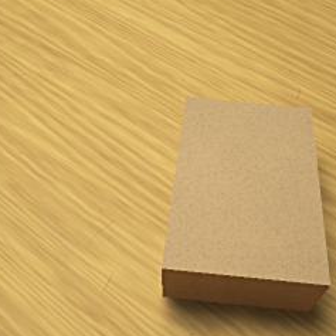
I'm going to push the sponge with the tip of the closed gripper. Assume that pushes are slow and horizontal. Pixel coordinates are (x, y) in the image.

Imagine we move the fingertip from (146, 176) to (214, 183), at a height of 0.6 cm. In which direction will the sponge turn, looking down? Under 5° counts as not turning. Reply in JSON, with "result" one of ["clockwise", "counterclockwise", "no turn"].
{"result": "clockwise"}
